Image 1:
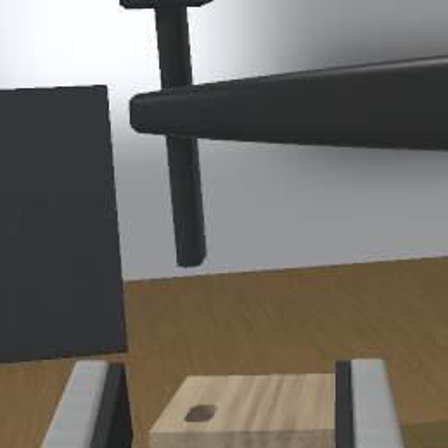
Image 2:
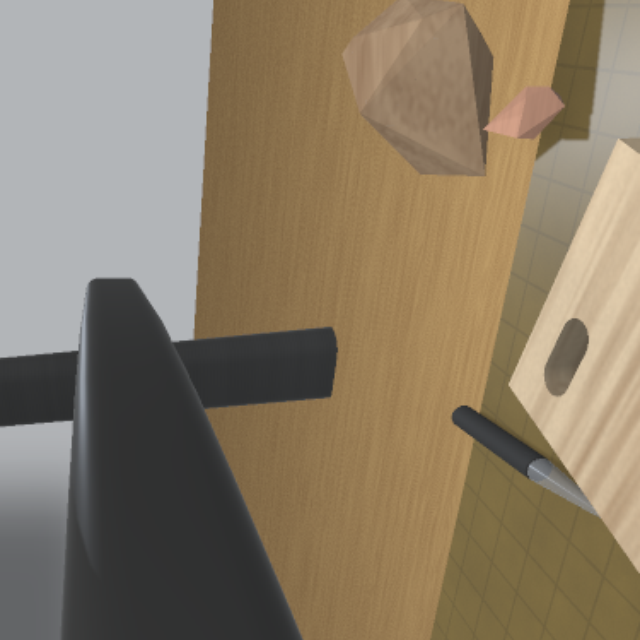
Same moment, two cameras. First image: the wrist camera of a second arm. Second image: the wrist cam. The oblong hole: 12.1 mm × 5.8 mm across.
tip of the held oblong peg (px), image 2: [329, 362]
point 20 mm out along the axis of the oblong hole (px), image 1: [195, 319]
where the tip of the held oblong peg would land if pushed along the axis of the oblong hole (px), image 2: [566, 358]
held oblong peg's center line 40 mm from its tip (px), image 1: [175, 58]
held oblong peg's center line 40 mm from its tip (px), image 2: [40, 389]
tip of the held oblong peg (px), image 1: [192, 259]
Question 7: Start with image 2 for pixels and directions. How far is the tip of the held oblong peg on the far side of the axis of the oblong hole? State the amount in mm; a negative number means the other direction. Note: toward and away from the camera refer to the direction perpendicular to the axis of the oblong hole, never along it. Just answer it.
-0.2
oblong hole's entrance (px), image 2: [565, 358]
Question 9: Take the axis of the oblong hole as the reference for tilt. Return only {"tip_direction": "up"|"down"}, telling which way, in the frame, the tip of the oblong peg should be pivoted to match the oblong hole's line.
{"tip_direction": "down"}
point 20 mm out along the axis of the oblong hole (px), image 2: [418, 360]
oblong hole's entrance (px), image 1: [201, 413]
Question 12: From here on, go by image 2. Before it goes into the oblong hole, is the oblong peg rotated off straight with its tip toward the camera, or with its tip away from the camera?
It's rotated with its tip toward the camera.
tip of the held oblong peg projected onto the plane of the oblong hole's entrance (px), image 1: [202, 413]
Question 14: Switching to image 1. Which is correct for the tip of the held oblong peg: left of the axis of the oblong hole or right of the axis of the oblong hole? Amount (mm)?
right, 0.2 mm
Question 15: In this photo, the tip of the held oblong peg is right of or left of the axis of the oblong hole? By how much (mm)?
right, 0.2 mm
